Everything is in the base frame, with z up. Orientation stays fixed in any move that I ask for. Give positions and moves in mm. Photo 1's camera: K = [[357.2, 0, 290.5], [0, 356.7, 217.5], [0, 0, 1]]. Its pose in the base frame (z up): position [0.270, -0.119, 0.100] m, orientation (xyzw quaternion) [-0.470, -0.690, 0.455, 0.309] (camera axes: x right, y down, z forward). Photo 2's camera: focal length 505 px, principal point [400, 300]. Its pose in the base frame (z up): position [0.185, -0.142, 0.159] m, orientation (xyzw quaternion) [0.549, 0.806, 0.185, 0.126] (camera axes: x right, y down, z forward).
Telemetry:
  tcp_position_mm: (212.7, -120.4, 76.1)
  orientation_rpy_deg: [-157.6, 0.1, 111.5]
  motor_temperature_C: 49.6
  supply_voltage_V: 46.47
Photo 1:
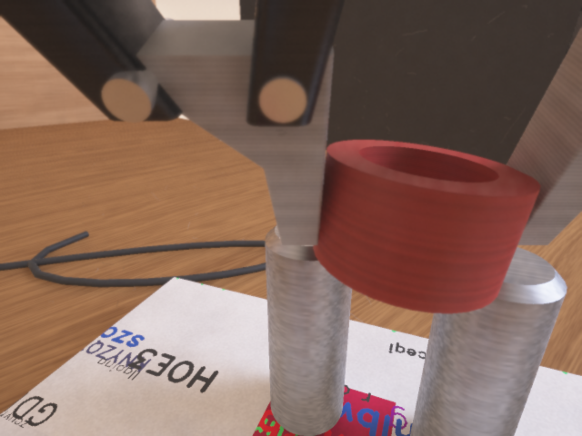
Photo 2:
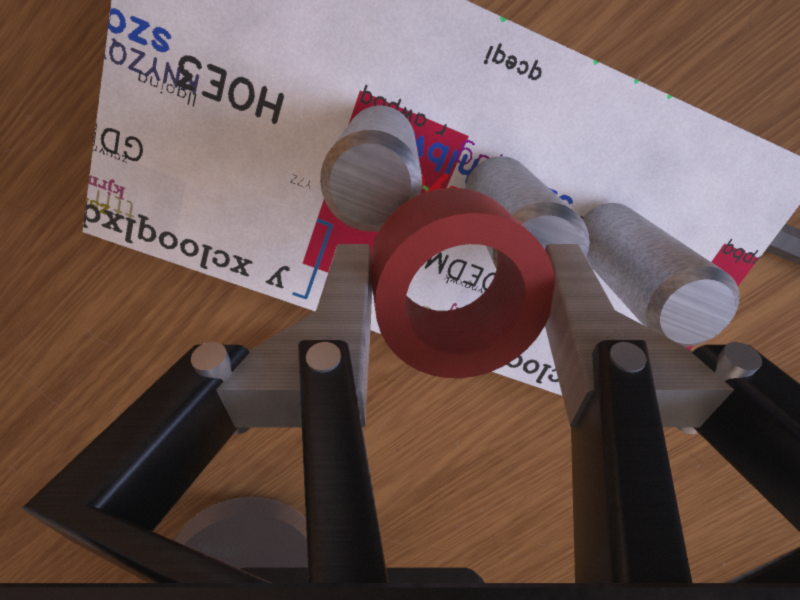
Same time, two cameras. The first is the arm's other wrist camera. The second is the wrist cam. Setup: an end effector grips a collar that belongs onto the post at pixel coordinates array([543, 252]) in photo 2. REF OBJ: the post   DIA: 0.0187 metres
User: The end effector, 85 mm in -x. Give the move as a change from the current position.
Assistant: (-85.0, 0.0, 0.0)

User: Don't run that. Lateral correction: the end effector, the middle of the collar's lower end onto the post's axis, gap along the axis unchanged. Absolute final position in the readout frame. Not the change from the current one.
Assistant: (204.3, -103.9, 76.1)
